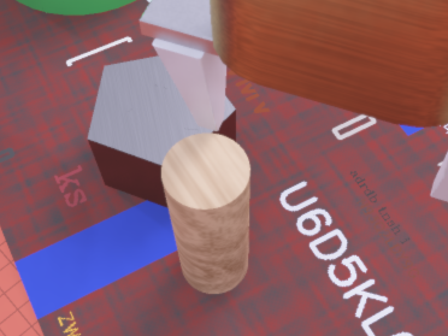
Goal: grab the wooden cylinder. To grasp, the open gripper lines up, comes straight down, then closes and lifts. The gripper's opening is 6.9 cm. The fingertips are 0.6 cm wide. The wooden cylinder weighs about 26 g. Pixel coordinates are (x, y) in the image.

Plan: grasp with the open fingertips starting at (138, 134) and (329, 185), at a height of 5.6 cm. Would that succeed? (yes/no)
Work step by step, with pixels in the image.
Way in: clear.
The fingers overlap it by 1.7 cm from their tips.
They meet a corner or a slope.
That's too steep for friction to hold.
Answer: no
